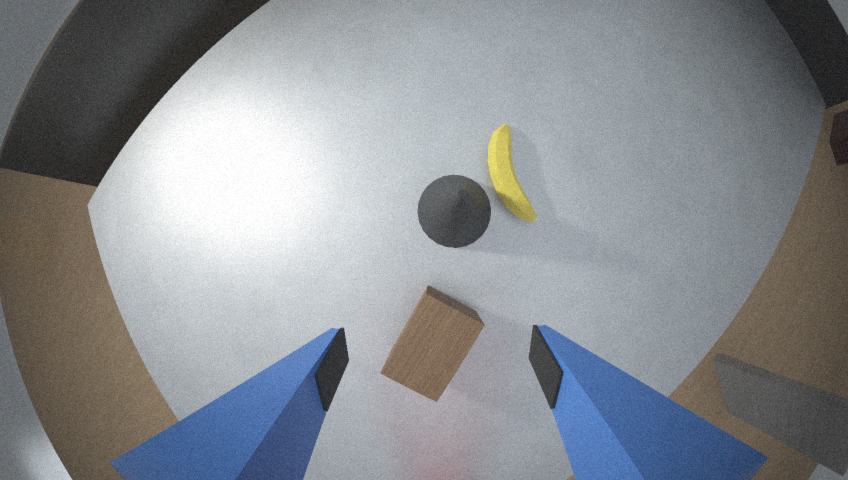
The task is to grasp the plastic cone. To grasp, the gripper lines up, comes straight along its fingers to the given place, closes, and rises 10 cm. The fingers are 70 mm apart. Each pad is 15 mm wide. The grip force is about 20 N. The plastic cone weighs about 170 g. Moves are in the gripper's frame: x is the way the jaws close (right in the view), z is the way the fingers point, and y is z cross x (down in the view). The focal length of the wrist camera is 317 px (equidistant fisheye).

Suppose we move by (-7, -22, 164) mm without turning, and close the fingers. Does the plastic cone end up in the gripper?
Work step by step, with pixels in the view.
Open fingertips: (387, 217) and (469, 215)
Their height above the table: 67 mm
Way in: a finger hits the plastic cone at (470, 209).
Answer: No.

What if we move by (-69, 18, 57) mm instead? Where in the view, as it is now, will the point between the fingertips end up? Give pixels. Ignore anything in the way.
(320, 317)

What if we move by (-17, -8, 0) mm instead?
(390, 326)
